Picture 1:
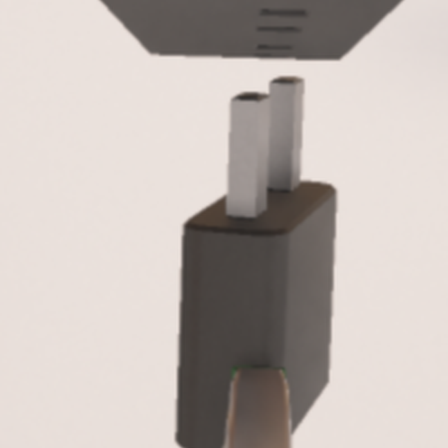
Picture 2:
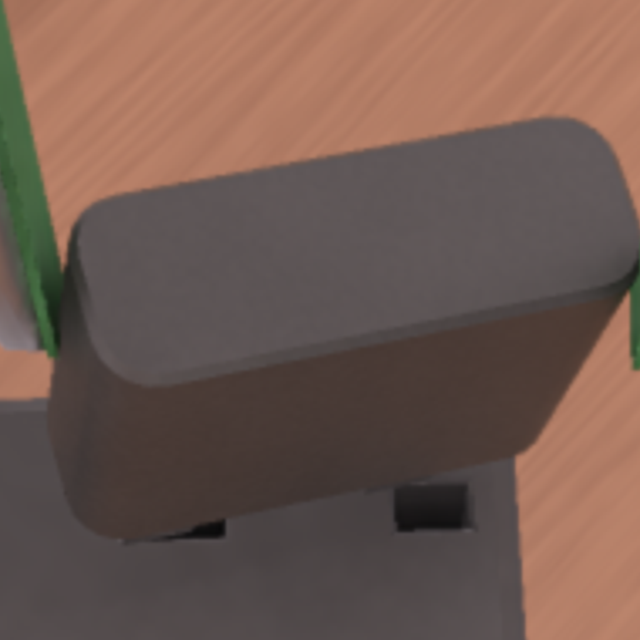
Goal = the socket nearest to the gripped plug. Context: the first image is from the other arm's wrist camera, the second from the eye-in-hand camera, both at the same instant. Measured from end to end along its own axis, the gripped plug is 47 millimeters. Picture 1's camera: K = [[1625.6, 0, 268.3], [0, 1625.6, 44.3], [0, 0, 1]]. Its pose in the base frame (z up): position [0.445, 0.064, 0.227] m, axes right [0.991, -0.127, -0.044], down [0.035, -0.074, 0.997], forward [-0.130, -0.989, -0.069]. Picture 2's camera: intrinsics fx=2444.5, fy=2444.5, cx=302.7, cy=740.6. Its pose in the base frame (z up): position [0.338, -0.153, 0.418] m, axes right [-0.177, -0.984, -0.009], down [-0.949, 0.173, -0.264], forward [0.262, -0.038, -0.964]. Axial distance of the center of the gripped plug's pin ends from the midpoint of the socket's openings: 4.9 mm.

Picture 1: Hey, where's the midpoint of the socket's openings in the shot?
(272, 52)

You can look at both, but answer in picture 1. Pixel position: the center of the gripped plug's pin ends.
(269, 85)

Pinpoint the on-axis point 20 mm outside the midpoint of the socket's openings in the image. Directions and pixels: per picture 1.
(268, 193)

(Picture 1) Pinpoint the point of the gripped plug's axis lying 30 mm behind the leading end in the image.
(261, 295)

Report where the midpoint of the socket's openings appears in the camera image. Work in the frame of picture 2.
(309, 509)

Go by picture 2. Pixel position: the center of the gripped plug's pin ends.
(271, 493)

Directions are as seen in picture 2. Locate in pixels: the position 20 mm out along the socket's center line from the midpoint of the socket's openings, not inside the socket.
(308, 419)

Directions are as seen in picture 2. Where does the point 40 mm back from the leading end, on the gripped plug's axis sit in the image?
(347, 288)

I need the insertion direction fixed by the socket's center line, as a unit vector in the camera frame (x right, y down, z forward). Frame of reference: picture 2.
[0.01, 0.28, 0.96]

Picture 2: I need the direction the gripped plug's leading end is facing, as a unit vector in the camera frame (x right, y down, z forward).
[-0.15, 0.27, 0.95]

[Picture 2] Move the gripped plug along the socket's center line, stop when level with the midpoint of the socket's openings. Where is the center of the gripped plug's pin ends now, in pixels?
(272, 514)

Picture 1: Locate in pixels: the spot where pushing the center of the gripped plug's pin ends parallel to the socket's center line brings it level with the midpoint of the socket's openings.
(270, 50)

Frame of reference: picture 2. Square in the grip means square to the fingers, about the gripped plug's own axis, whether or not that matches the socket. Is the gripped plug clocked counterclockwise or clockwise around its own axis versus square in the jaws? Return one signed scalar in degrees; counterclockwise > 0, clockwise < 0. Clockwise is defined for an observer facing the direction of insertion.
+17

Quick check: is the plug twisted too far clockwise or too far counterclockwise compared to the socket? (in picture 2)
counterclockwise

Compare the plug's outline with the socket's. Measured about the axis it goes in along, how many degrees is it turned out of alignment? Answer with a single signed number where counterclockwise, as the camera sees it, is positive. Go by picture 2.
+14 degrees
